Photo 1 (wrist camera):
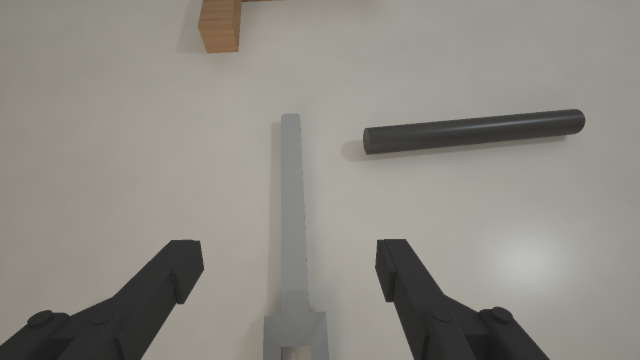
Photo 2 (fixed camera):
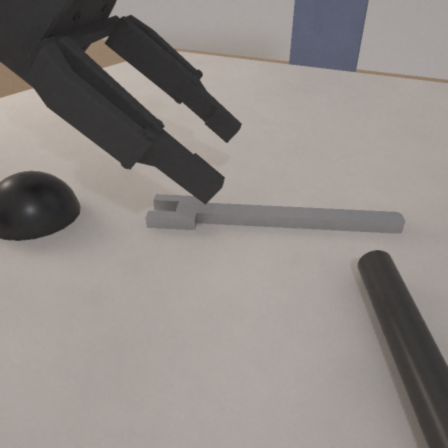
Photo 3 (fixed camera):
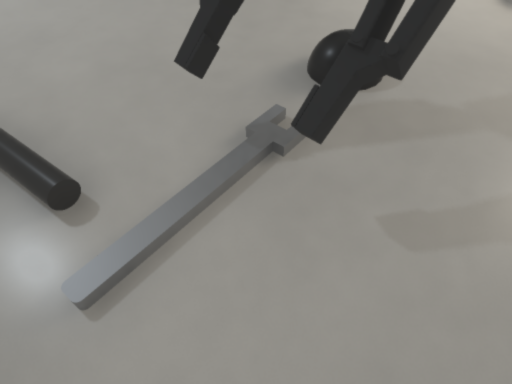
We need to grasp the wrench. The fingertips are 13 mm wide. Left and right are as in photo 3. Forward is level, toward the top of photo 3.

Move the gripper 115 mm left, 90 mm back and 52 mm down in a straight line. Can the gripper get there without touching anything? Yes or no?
No
